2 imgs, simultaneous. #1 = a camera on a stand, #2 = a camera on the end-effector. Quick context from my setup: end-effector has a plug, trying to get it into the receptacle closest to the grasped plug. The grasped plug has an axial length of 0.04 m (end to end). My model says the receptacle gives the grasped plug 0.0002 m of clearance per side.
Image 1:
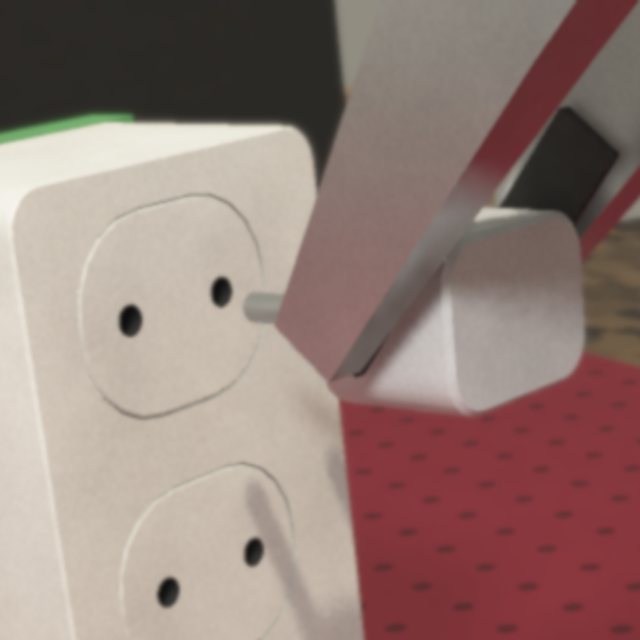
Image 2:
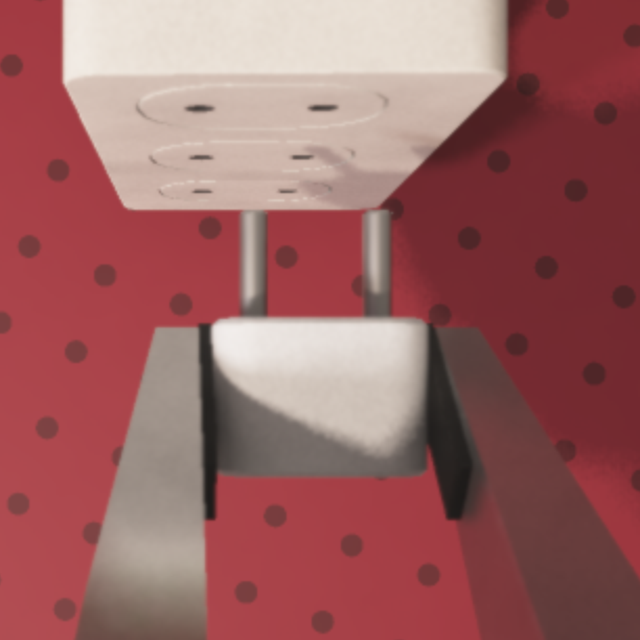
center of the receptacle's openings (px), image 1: (177, 305)
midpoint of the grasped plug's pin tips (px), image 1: (295, 293)
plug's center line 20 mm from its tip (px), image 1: (403, 302)
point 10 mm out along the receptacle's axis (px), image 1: (227, 310)
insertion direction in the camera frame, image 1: [-0.81, -0.13, 0.57]
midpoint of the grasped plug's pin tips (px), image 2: (315, 211)
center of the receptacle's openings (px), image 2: (261, 108)
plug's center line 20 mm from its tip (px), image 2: (315, 341)
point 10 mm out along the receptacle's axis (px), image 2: (261, 173)
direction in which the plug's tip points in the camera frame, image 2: [0.00, -1.00, 0.00]
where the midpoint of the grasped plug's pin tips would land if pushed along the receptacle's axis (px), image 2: (315, 106)
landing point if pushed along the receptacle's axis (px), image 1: (214, 287)
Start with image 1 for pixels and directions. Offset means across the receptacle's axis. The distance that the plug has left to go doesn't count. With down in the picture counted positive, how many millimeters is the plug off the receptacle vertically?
-3.3 mm
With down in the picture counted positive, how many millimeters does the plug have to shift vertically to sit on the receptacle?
3.3 mm
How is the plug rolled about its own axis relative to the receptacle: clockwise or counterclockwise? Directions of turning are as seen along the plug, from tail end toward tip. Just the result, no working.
clockwise
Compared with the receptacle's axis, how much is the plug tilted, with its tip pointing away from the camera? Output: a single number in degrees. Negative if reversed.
0
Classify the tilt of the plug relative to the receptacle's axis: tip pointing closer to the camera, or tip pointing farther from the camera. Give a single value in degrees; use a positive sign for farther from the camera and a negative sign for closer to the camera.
0
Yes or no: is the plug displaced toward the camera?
No
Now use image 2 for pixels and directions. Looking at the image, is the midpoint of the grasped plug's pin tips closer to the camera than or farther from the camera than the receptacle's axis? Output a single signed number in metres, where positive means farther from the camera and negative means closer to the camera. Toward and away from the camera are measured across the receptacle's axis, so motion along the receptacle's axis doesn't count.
-0.0005
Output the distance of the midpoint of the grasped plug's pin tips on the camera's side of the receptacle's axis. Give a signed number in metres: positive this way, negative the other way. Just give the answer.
0.0005
